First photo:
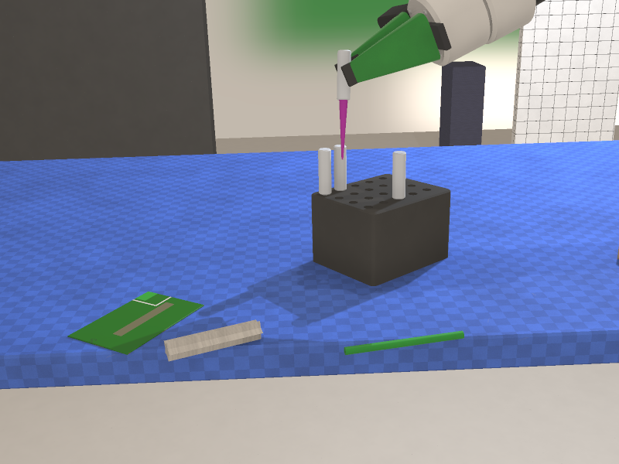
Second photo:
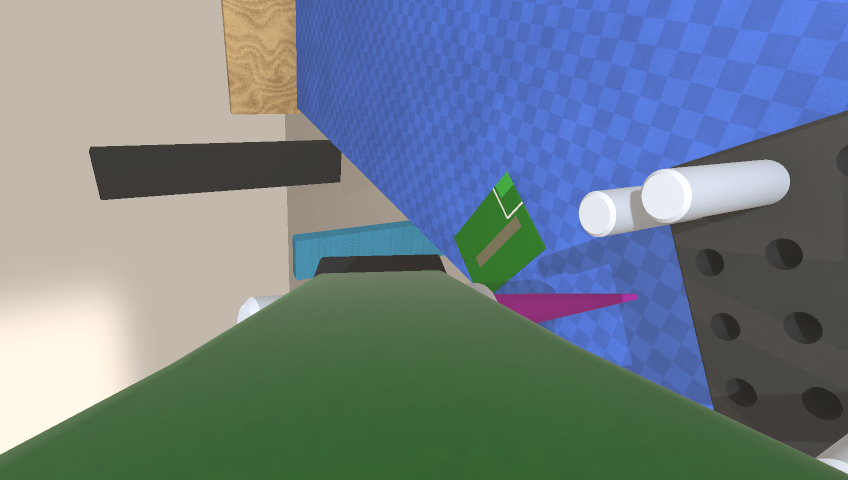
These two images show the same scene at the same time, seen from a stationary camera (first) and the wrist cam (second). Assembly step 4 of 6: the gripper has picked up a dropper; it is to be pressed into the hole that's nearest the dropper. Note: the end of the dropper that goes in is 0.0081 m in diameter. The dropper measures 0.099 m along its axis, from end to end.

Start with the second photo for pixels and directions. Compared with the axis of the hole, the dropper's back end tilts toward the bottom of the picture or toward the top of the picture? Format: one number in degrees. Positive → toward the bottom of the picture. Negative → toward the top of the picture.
-5
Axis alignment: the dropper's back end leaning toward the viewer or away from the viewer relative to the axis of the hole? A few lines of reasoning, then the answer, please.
If it were straight, the dropper would be seen about 40° from end-on
It's seen about 30° from end-on
Its back end leans 40 - 30 = 10° toward the viewer, so its tip points away from the viewer
Answer: Toward
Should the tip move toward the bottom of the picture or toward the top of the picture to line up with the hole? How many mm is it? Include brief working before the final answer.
Tip at (635, 296), hole at (709, 262)
Gap along the axis ≈ 38.1 mm
Pushed straight in, it lands at (717, 273)
Its miss has a component of 12.4 px toward the bottom of the picture
Scale that way ≈ 3.36 px/mm
Offset = 12.4 / 3.36 = 3.7 mm
Answer: Up, 3.7 mm
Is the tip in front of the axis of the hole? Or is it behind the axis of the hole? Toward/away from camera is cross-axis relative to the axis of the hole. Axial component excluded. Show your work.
The second photo: tip at (635, 296), hole at (709, 262)
The first photo: tip at (342, 159), hole at (339, 197)
Let g be the gap along the axis, d the offset away from the second photo's camera, and s the offset downward in the second photo
s ≈ 3.7 mm
In the second photo it looks 18.9 mm out along the axis: 0.52 g + 0.85 d - 0.02 s = 18.9
In the first photo it looks 36.0 mm out along the axis: 0.96 g - 0.23 d - 0.18 s = 36.0
Solving: g = 38.0 mm, d = -0.9 mm
Answer: In front
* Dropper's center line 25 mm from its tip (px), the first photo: (342, 132)
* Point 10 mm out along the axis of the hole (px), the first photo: (338, 187)
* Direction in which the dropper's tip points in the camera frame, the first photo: [-0.01, 0.99, 0.16]
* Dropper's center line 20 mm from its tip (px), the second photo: (589, 301)
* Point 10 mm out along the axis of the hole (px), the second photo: (689, 267)
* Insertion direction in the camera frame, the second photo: [0.88, -0.13, 0.46]
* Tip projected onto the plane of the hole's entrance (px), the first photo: (342, 198)
